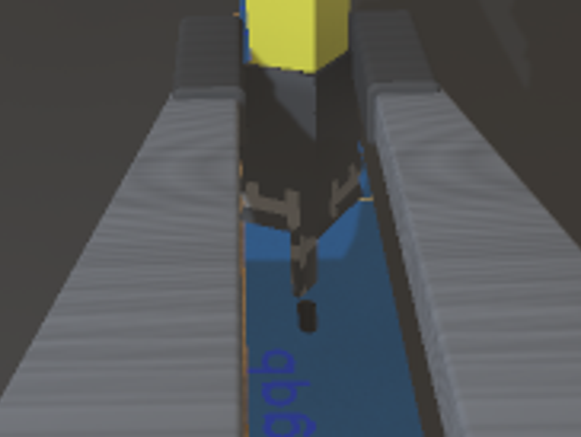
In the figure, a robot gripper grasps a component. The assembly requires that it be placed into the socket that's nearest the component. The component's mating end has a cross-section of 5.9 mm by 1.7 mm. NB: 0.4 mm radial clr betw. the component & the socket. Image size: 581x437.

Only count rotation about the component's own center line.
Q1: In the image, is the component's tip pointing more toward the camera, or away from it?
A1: away

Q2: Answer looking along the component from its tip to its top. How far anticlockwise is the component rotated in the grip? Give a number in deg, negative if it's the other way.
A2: 29

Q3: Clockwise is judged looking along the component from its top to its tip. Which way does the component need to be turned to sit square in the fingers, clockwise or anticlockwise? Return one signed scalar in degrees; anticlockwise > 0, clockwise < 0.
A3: 29
